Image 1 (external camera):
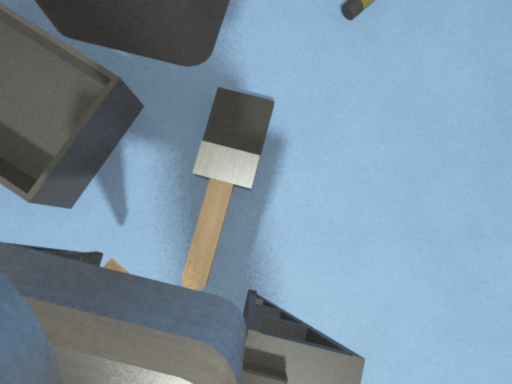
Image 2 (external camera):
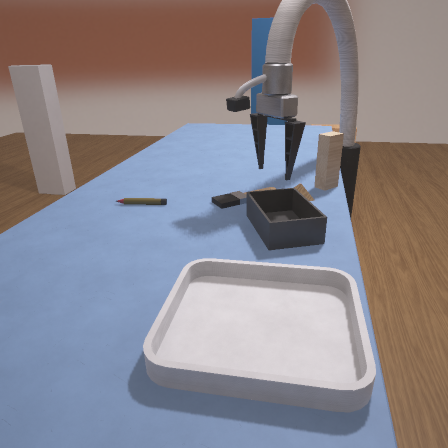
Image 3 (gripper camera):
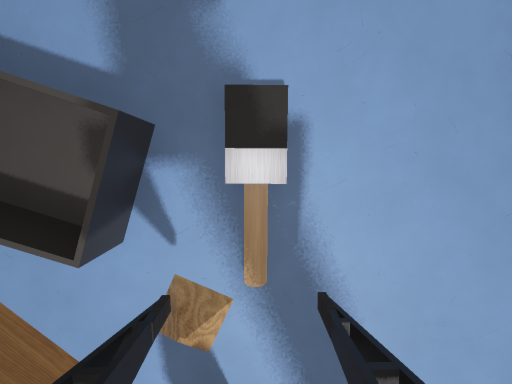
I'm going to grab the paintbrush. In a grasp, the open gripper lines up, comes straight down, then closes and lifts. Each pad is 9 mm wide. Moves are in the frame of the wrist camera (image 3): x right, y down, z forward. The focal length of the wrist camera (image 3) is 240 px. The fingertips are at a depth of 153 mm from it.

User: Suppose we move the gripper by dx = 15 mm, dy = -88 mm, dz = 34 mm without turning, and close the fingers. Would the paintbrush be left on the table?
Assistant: No.

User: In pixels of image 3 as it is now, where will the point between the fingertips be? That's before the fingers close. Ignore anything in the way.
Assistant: (266, 168)

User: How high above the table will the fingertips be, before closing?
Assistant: 4 mm

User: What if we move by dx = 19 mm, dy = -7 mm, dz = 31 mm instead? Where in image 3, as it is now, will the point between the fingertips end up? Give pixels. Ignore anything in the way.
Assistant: (270, 274)

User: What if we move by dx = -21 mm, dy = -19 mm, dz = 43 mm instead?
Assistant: (221, 254)

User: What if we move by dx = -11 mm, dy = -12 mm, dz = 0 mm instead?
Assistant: (227, 282)

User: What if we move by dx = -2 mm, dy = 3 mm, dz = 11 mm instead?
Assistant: (241, 299)

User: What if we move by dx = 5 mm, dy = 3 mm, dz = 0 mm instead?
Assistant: (252, 306)

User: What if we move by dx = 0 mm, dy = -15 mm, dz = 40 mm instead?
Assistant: (246, 259)

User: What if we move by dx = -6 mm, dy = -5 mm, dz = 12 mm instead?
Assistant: (235, 285)

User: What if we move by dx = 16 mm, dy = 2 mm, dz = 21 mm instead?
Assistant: (268, 291)
